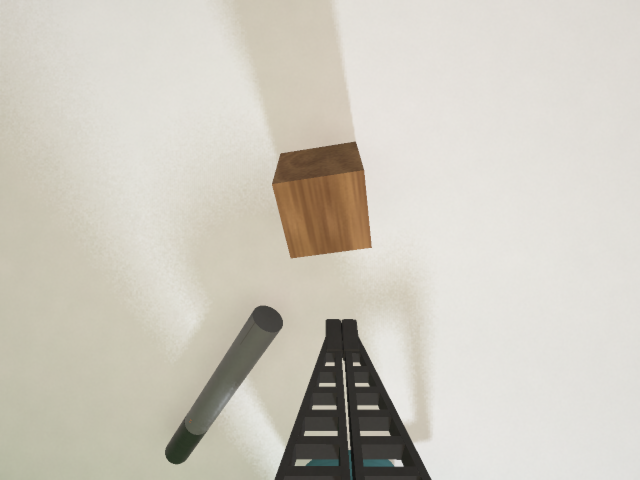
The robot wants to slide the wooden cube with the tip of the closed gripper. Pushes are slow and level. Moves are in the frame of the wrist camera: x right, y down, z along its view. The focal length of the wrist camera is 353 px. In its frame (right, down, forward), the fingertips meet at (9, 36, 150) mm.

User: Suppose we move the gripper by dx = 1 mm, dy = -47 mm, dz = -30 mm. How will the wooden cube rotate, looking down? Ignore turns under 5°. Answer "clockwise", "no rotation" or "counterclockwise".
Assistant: counterclockwise

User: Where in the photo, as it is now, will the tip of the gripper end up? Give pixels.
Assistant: (349, 206)

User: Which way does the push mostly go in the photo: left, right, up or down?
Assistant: up

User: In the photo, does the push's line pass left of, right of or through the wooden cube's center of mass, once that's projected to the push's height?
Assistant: Right of it
